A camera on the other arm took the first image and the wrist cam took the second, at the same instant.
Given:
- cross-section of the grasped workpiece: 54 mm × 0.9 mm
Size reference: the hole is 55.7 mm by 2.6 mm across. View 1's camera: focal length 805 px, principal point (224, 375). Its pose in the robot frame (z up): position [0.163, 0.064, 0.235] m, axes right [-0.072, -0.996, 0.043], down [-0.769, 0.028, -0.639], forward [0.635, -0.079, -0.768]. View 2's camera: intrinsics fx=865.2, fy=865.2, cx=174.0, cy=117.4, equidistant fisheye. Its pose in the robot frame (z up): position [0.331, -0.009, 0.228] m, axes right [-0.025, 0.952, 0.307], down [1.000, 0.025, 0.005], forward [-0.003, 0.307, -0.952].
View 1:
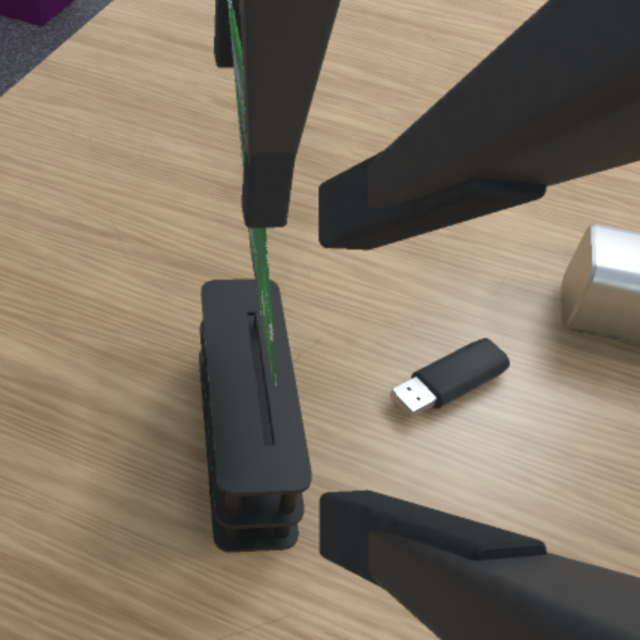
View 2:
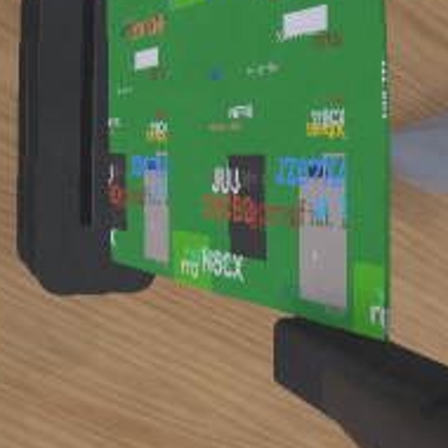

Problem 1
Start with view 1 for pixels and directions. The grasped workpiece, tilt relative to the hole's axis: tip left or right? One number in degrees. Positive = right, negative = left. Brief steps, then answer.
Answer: Tip at (262, 315)
50 mm back along its center line: (252, 188)
If it were straight, that would be at (278, 181)
The difference has a component of 24.6 px left
At about 3.88 px/mm, that's 24.6 / 3.88 = 6.3 mm
Its tail end leans asin(6.3 / 50) = 7° that way, so its tip points right
So: 7

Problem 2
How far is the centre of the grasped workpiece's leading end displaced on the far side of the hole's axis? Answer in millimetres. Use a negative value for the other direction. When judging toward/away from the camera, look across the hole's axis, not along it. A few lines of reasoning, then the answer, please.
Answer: View 1: tip at (262, 315), hole at (259, 373)
View 2: tip at (110, 127), hole at (88, 102)
Let g be the gap along the axis, d the offset away from view 1's camera, and s the offset to the right in view 1
s ≈ -1.2 mm
In view 1 it looks 17.7 mm out along the axis: 0.65 g + 0.76 d = 17.7
In view 2 it looks 5.3 mm across the axis (down is positive): 0.96 d - 0.27 s = 5.3
Solving: g = 21.2 mm, d = 5.2 mm
So: 5.2

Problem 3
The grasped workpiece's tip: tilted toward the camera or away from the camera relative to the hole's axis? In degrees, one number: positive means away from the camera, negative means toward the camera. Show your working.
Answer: Tip at (262, 315)
50 mm back along its center line: (252, 188)
If it were straight, that would be at (278, 181)
The difference has a component of 8.0 px toward the camera
At about 2.38 px/mm, that's 8.0 / 2.38 = 3.4 mm
Its tail end leans asin(3.4 / 50) = 4° that way, so its tip points away from the camera
So: 4

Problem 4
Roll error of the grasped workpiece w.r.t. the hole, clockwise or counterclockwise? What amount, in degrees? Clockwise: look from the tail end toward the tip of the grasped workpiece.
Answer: counterclockwise, 1°
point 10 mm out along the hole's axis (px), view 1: (262, 352)
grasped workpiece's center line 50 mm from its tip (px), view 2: (233, 119)
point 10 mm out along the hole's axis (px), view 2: (97, 102)
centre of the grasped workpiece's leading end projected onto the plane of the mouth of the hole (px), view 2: (88, 126)
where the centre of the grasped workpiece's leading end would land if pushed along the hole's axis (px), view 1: (257, 361)
